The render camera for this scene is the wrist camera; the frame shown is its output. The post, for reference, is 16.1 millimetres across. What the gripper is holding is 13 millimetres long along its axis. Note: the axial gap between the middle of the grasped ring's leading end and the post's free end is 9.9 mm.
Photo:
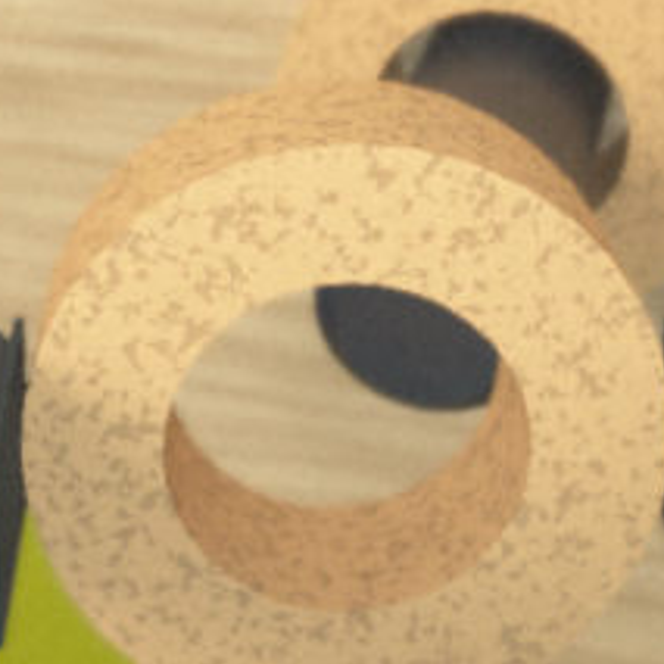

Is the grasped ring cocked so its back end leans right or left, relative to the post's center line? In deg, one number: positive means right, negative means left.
13
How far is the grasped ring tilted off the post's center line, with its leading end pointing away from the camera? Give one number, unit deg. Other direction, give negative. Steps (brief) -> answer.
Leading end at [333, 358]
10 mm back along its center line: [343, 431]
If it were straight, that would be at [293, 451]
The difference has a component of 31.9 px toward the camera
At about 13.59 px/mm, that's 31.9 / 13.59 = 2.3 mm
Its back end leans asin(2.3 / 10) = 13° that way, so its leading end points away from the camera
Final answer: 13
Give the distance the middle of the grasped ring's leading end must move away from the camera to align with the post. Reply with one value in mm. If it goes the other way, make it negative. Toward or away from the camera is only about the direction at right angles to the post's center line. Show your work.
Leading end at [333, 358], post at [422, 330]
Gap along the axis ≈ 9.9 mm
Pushed straight on, it lands at [367, 279]
Its miss has a component of 26.7 px toward the camera
Scale that way ≈ 12.44 px/mm
Offset = 26.7 / 12.44 = 2.1 mm
Final answer: 2.1
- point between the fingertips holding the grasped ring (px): [342, 403]
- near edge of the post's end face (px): [451, 259]
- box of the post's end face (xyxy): [335, 251, 512, 405]
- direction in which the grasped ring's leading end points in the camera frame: [0.00, -0.34, 0.94]
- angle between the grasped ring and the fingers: 0°
